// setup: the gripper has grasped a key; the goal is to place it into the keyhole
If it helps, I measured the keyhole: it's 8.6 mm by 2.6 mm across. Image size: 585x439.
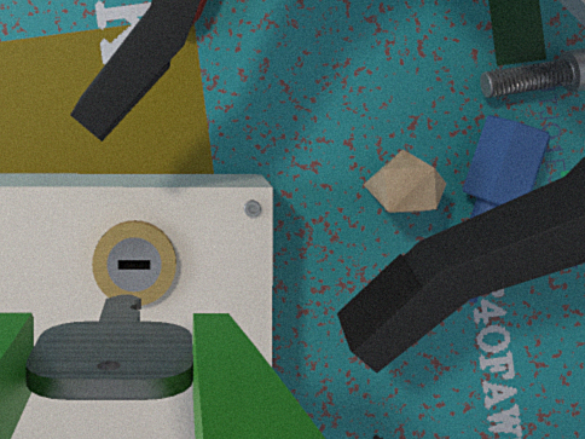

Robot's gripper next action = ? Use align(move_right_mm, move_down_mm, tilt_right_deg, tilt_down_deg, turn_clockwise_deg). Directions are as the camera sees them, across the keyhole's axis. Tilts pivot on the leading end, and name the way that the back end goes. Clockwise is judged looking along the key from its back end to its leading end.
align(0.0, 0.1, 0, 0, 0)

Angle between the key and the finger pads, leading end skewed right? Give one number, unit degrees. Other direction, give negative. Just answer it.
0
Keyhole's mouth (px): (134, 264)
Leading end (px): (126, 299)
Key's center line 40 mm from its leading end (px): (109, 371)
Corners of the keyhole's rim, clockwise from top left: (117, 259), (150, 259), (150, 269), (117, 269)

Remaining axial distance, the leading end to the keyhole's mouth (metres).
Hard to tell when looking along the axis: roughly 0.0230 to 0.0440 m. A look from the side would help.
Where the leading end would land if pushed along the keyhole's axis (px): (134, 264)
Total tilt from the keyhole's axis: 0 degrees
